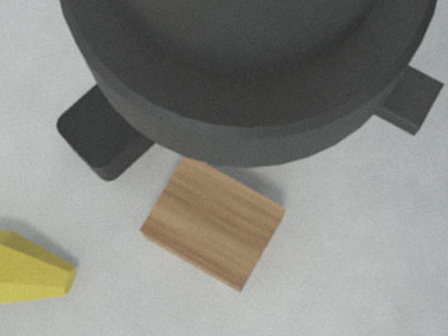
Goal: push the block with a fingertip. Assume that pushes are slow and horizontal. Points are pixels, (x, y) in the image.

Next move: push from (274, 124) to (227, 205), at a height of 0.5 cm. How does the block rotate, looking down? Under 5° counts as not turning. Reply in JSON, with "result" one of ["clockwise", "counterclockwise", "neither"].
{"result": "neither"}
